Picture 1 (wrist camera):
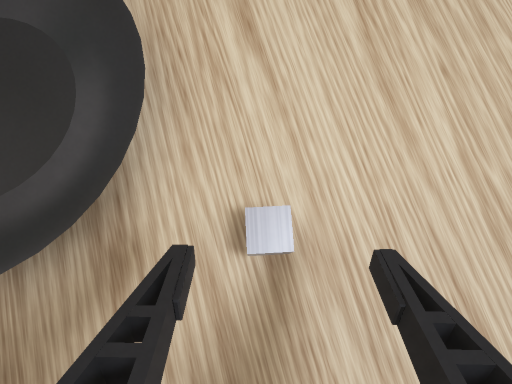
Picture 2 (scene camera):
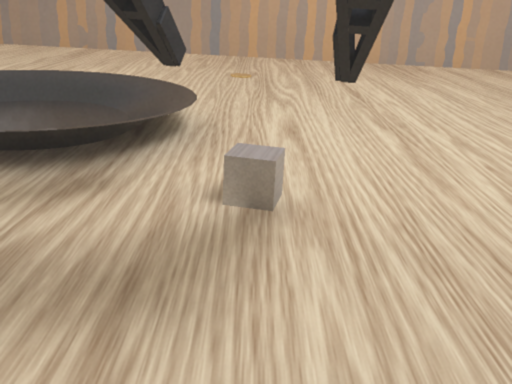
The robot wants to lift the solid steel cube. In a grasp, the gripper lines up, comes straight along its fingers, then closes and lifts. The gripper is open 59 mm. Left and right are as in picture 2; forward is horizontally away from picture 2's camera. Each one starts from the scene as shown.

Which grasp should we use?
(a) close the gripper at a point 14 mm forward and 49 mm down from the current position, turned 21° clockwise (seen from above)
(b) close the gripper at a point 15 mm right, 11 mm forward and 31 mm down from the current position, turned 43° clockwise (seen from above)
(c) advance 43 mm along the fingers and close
(a)
